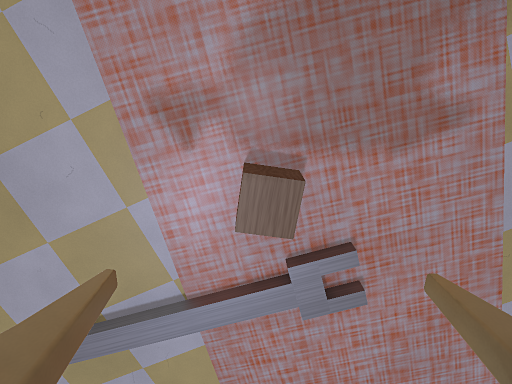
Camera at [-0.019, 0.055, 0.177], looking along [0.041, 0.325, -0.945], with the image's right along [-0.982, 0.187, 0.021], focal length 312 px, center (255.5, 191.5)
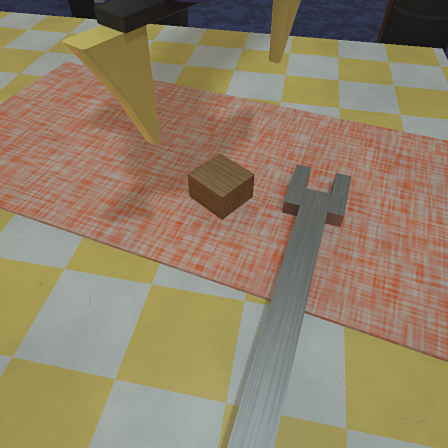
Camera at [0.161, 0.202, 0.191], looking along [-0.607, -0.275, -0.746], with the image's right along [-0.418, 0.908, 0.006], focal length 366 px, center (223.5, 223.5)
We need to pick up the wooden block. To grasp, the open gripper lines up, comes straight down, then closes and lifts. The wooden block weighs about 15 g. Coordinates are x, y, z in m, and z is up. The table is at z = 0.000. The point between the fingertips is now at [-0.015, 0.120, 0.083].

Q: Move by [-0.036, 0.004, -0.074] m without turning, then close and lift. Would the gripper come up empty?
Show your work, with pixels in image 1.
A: Open fingertips: [231, 196] and [419, 200]
Their height above the table: 0.009 m
Way in: clear.
The fingers overlap it by 0.013 m from their tips.
Width at the pads: 0.032 m
Once gripped, the pads press on it head-on.
Weight: about 15 g
Center of mass: [268, 200], 0.001 m horizontally from the middle of where it's gripped
The pads can hold that.
Answer: No.
